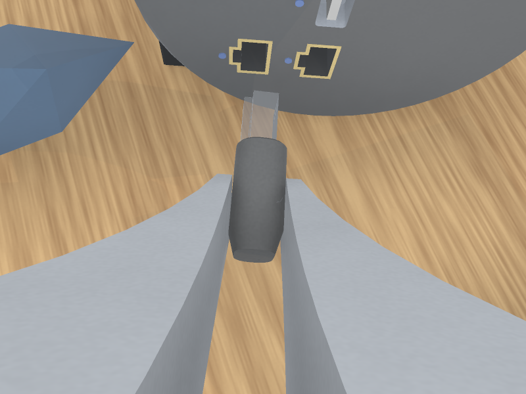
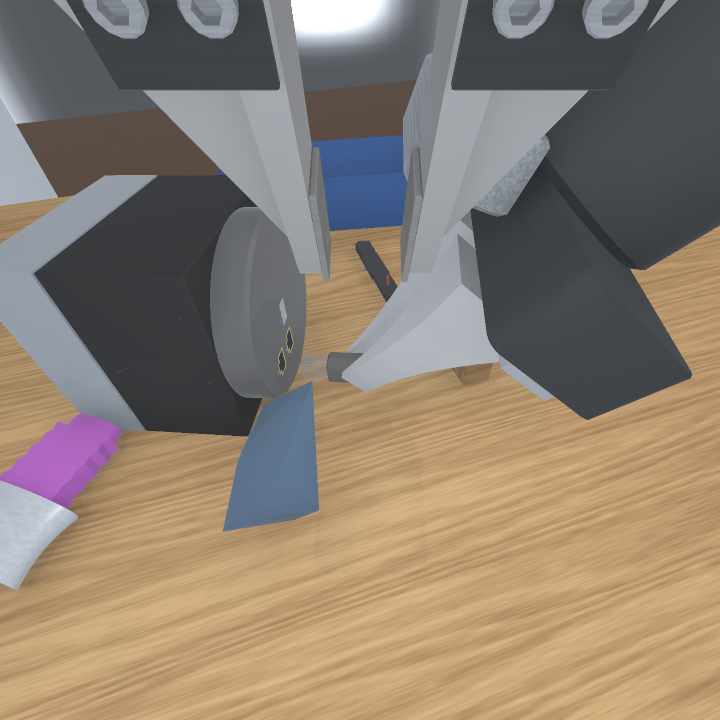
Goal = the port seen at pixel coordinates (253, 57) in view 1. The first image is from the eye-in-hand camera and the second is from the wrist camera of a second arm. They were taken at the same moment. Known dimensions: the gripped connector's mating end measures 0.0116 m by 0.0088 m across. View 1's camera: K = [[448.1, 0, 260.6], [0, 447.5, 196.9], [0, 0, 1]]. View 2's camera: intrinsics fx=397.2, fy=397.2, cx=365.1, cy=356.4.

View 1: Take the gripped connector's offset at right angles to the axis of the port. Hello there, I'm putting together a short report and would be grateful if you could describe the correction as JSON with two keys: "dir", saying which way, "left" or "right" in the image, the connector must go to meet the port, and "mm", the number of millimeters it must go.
{"dir": "left", "mm": 3.3}
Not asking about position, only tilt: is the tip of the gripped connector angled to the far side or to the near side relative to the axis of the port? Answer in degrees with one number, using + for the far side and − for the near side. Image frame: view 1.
1
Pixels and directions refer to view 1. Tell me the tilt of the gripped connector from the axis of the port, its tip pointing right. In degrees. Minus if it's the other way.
1
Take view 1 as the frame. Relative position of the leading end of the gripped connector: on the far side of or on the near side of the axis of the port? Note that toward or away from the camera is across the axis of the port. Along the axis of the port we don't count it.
Far side
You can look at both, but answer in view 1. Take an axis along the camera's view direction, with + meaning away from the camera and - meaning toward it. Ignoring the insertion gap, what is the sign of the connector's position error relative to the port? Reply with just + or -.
+
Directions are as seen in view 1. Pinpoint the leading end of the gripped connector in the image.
(264, 103)
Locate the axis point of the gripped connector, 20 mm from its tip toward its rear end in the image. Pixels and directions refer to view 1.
(259, 169)
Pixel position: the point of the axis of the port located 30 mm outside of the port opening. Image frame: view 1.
(248, 158)
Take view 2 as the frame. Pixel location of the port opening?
(282, 361)
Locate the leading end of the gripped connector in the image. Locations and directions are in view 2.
(303, 365)
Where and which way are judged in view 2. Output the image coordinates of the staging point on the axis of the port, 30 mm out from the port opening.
(336, 363)
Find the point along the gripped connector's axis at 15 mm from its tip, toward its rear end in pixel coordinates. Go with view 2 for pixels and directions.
(329, 366)
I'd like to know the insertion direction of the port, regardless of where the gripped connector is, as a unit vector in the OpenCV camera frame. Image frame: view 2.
[-0.99, -0.04, 0.10]
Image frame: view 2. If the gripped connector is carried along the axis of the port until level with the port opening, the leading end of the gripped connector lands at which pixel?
(285, 365)
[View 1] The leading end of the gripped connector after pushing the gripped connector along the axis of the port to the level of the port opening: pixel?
(265, 72)
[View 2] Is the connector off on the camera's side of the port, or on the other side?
the other side
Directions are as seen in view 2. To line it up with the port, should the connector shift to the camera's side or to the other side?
the camera's side
